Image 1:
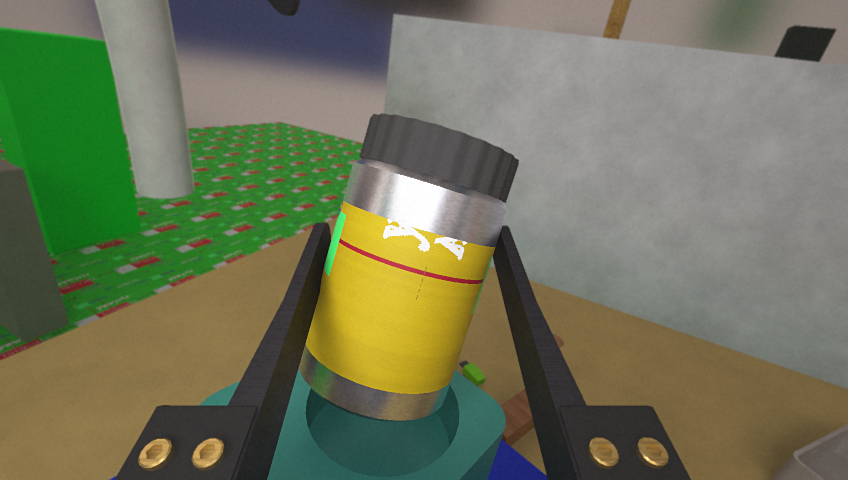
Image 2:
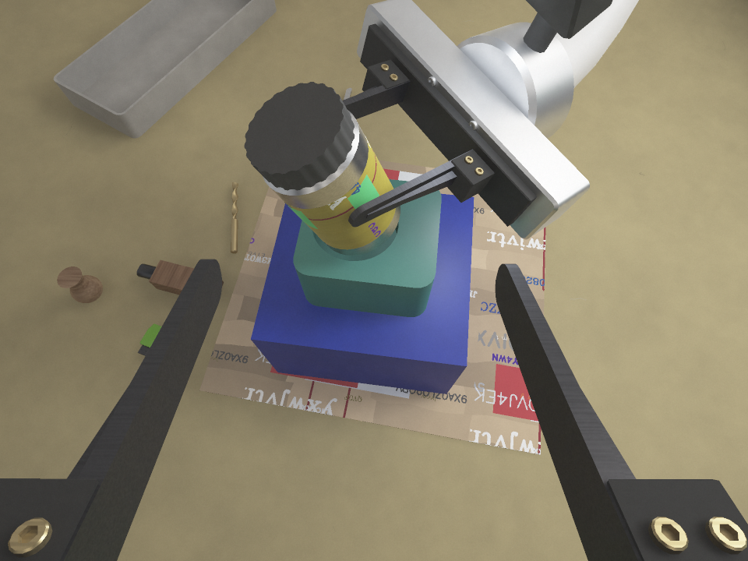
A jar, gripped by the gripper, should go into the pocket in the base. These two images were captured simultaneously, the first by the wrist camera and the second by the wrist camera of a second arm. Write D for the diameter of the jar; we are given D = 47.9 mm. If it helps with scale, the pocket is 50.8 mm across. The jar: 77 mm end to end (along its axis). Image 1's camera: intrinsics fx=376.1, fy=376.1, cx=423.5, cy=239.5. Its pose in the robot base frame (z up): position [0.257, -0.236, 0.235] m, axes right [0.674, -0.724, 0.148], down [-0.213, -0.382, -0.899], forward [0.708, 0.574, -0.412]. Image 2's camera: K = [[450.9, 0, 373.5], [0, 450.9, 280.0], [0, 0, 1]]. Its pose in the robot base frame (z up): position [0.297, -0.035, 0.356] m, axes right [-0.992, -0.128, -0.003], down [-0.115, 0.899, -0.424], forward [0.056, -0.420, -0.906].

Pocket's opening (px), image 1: x=384, y=402
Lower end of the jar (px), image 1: x=372, y=377
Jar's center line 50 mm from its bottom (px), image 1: x=417, y=229
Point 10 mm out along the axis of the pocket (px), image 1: x=388, y=379
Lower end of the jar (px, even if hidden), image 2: x=360, y=217
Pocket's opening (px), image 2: x=355, y=222
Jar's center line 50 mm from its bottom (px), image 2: x=321, y=165
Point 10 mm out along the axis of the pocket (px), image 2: x=354, y=212
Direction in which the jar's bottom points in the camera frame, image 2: [0.33, 0.36, 0.87]
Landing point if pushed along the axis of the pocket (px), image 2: x=360, y=228
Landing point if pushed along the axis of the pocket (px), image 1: x=369, y=401
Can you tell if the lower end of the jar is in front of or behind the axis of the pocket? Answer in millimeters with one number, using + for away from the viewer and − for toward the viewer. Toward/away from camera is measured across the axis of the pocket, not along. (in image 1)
-0.5
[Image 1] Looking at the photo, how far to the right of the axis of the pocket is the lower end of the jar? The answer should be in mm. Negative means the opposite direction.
-5.1
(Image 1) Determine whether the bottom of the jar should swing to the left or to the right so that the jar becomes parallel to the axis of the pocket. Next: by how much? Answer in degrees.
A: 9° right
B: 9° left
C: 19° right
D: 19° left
A
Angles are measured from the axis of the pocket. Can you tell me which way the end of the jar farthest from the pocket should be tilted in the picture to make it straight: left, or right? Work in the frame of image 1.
Left
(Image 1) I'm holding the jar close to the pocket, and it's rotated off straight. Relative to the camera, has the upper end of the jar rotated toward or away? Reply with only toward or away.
away
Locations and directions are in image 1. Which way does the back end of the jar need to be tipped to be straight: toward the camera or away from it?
The back end needs to be tipped toward the camera.
